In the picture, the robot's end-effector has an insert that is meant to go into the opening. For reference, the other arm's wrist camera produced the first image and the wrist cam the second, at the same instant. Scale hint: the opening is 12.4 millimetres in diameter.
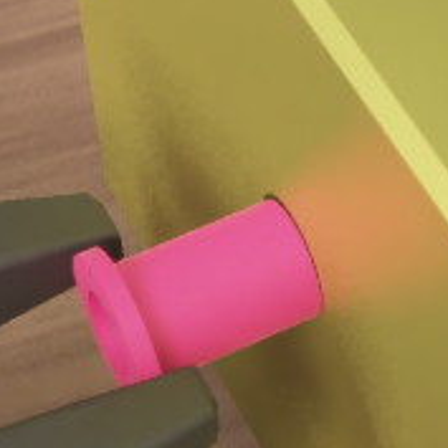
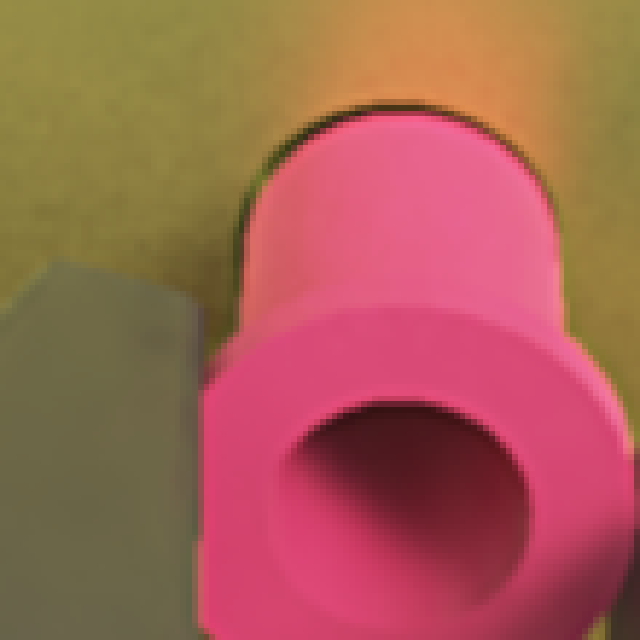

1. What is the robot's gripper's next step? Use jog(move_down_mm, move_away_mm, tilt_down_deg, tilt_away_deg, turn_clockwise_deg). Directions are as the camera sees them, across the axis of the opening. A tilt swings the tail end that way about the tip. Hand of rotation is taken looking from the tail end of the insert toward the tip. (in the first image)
jog(-0.3, 0.0, 0, 0, 0)

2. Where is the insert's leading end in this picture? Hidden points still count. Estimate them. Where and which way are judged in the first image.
[292, 257]

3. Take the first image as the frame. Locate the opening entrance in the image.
[292, 254]

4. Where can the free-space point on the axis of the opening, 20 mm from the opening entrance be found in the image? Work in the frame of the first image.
[97, 337]

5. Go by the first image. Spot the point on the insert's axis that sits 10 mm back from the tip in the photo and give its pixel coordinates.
[195, 298]

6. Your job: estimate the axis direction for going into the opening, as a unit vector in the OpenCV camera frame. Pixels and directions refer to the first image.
[0.89, -0.39, 0.25]

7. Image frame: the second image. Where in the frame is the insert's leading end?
[401, 255]

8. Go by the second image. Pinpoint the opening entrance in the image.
[397, 248]

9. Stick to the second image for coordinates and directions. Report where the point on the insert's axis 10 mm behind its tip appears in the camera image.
[400, 385]

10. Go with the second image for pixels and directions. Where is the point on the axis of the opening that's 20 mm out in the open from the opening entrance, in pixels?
[395, 527]

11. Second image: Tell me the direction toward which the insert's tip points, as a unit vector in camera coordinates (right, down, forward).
[0.00, -0.36, 0.93]

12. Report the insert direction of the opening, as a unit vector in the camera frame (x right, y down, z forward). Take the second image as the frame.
[0.00, -0.36, 0.93]

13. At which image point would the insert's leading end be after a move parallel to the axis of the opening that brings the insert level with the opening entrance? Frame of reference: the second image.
[401, 253]

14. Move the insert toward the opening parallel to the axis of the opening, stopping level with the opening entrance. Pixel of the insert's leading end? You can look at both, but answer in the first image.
[293, 257]
